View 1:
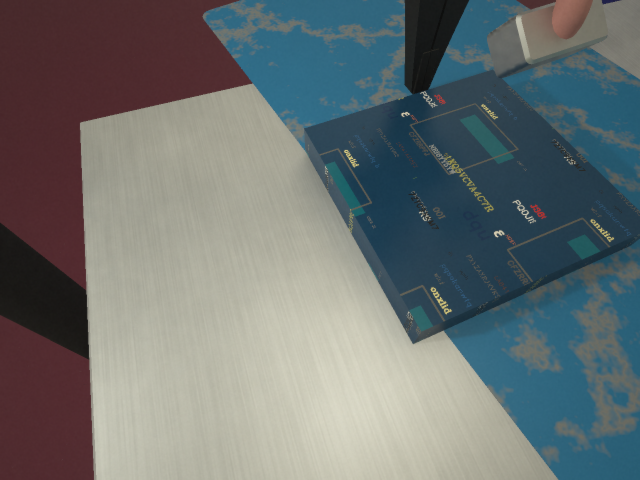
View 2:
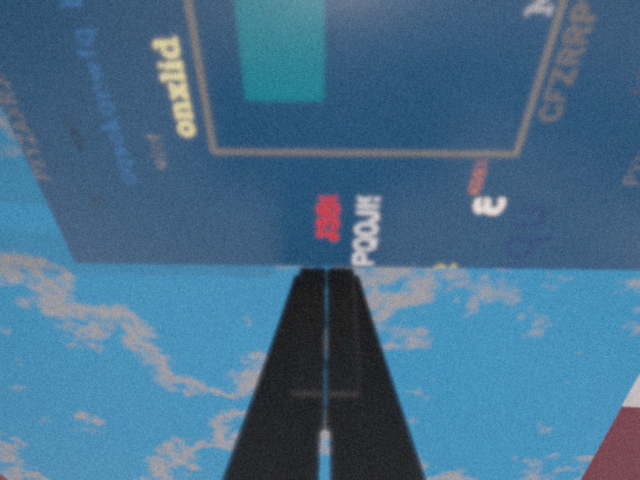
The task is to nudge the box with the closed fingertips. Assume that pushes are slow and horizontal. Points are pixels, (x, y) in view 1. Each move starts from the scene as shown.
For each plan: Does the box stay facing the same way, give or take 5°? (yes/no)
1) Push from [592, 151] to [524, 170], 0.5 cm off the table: yes
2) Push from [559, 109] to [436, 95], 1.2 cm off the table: no
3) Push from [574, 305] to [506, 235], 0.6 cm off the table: yes
